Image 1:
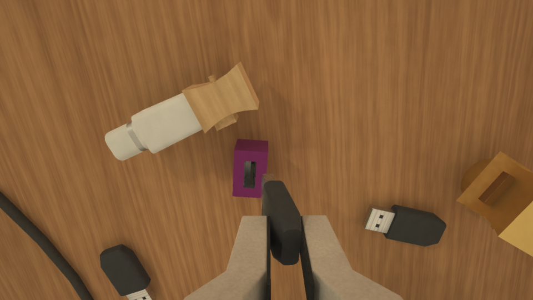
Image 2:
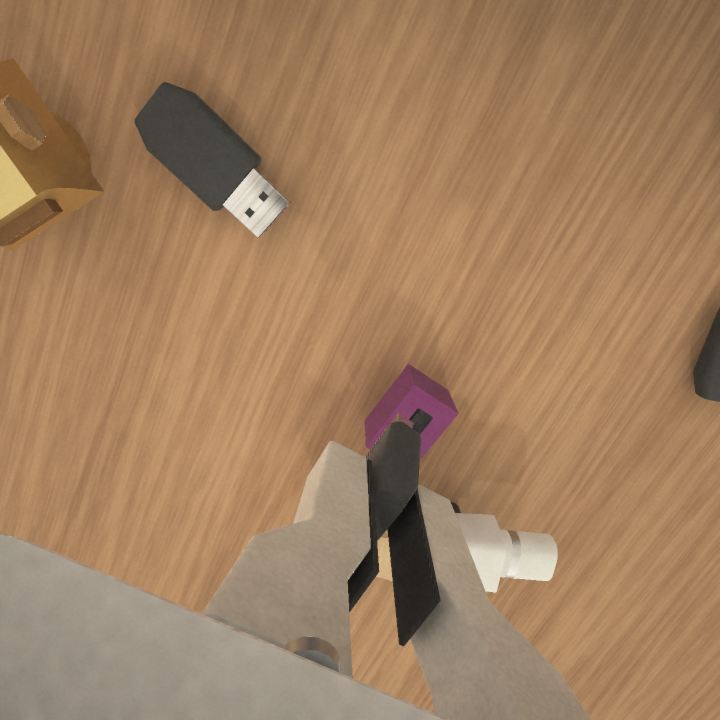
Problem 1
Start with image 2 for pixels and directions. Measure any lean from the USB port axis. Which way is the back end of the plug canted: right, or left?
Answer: It's canted left.
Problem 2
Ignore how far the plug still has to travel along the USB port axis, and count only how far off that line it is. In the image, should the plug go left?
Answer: No
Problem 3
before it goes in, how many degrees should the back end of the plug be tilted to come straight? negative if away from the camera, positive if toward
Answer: -8°
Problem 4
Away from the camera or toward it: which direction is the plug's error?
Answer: Toward the camera.
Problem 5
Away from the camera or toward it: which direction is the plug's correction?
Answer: Away from the camera.
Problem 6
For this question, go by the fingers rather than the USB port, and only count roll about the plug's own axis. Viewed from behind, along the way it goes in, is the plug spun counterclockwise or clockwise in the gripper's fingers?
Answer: clockwise
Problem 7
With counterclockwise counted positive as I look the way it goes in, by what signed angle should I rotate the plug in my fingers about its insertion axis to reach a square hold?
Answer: 4°
